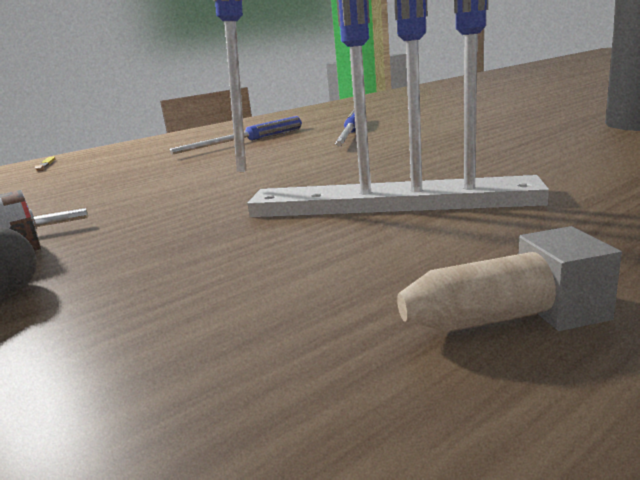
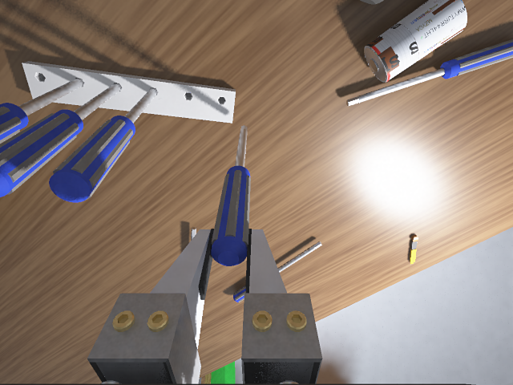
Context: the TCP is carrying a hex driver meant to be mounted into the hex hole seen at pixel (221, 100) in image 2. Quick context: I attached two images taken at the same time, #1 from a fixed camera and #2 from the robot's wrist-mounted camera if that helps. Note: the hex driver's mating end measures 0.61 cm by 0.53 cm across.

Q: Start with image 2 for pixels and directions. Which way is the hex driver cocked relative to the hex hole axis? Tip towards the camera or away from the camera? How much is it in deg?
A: away, 3°
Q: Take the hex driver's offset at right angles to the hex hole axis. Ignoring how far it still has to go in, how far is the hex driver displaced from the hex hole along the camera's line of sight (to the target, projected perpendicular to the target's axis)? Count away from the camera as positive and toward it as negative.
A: +20.9 mm
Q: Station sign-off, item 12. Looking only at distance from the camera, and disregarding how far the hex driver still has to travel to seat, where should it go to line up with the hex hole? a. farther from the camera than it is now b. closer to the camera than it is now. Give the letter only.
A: b
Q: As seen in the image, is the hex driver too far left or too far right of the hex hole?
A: Too far right
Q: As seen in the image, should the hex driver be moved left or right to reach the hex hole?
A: Left
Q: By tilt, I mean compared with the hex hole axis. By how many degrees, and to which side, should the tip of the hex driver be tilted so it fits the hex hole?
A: 5° to the left
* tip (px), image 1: [241, 171]
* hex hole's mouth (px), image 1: [270, 197]
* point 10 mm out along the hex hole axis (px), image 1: [267, 180]
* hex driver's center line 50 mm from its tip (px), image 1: [235, 86]
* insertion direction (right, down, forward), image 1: [0.10, 0.92, 0.37]
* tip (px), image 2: [244, 128]
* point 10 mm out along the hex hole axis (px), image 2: [221, 104]
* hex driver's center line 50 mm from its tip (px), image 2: [241, 151]
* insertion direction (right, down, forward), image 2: [-0.09, -0.57, 0.82]
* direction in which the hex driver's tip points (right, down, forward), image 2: [0.00, -0.53, 0.85]
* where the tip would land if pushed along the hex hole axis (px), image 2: [243, 123]
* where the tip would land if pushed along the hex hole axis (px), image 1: [244, 190]
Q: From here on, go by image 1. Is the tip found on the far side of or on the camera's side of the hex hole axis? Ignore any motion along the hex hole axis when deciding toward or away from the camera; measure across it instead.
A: far side
